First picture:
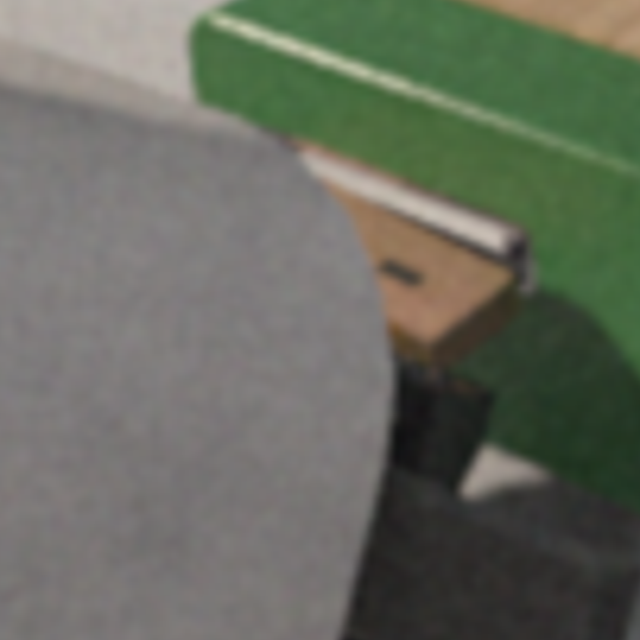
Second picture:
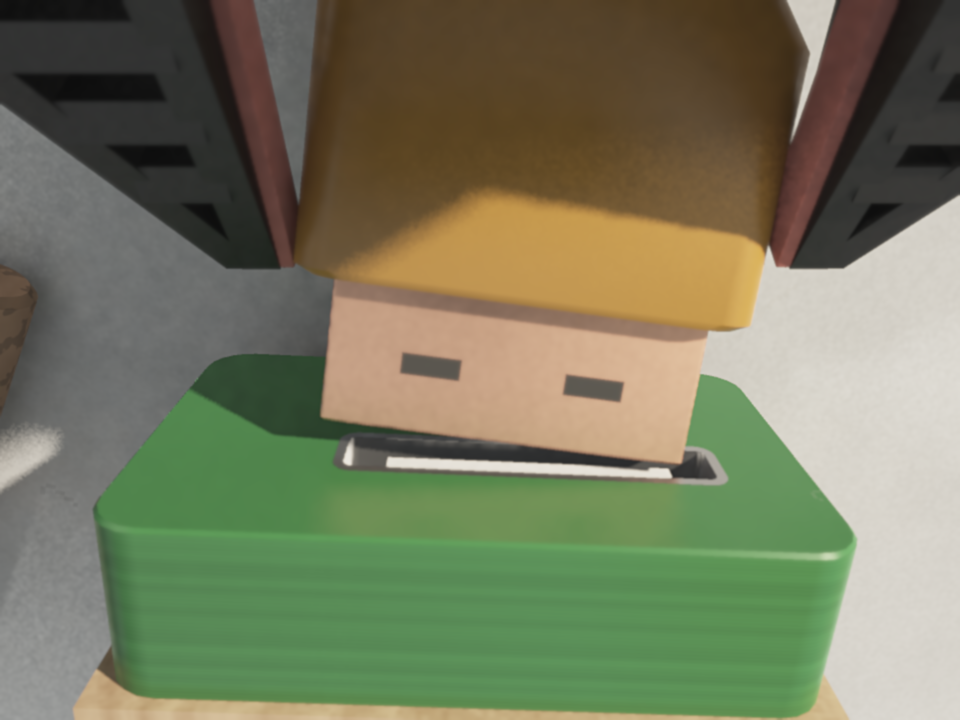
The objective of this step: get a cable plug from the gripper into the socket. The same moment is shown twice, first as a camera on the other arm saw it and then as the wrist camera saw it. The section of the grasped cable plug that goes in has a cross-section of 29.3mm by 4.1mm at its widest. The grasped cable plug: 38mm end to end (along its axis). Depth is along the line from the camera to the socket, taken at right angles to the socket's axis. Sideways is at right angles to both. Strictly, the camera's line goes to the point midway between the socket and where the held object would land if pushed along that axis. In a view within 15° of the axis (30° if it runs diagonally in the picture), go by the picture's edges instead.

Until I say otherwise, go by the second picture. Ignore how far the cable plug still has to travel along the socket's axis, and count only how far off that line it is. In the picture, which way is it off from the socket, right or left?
left
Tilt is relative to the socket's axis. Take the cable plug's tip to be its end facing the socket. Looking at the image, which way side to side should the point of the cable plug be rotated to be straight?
Right
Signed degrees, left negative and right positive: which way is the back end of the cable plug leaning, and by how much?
+4°
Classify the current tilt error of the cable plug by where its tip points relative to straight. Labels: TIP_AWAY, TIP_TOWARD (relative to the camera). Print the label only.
TIP_TOWARD
